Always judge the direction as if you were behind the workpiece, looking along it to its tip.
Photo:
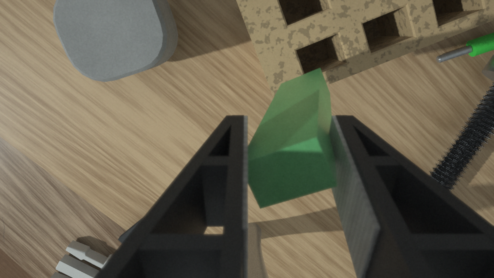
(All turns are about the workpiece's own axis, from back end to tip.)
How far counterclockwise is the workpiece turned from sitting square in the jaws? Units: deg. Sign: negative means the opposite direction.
25
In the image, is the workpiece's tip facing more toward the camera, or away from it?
away
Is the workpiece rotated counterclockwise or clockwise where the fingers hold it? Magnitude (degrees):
25° counterclockwise
